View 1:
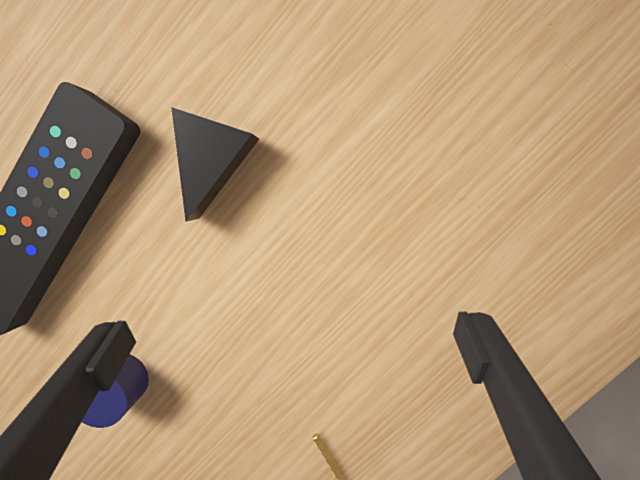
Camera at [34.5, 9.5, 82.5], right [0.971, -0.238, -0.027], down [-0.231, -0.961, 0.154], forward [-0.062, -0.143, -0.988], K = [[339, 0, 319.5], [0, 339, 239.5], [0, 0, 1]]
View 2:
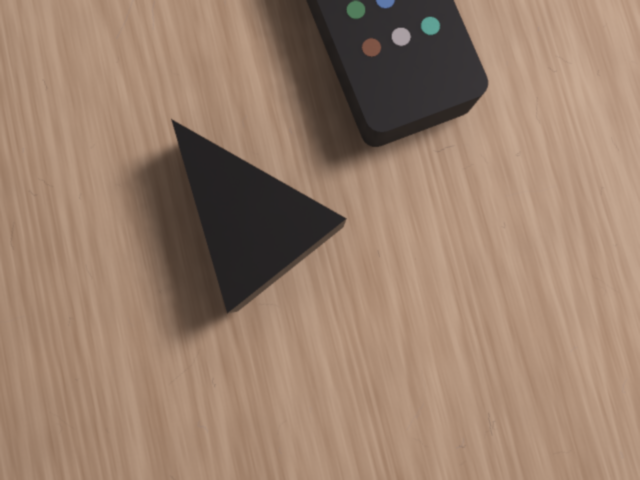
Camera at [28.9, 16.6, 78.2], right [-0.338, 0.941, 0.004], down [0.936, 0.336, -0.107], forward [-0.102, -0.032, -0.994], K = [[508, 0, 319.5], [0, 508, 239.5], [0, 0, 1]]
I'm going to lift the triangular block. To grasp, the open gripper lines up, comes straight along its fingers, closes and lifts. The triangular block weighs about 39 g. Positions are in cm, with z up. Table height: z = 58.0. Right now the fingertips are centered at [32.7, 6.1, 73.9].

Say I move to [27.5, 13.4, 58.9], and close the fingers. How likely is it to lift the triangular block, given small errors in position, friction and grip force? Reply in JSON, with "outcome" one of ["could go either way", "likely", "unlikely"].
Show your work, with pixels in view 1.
Open fingertips: [153, 157] and [279, 152]
Their height above the table: 0.9 cm
Way in: clear.
The fingers overlap it by 1.9 cm from their tips.
Width at the pads: 4.1 cm
Once gripped, the pads press on it about 20° from head-on.
Weight: about 39 g
Center of mass: [209, 156]
The pads can hold that.
Answer: {"outcome": "likely"}

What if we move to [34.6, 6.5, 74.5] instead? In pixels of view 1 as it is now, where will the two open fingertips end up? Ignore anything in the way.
[187, 307] and [543, 297]
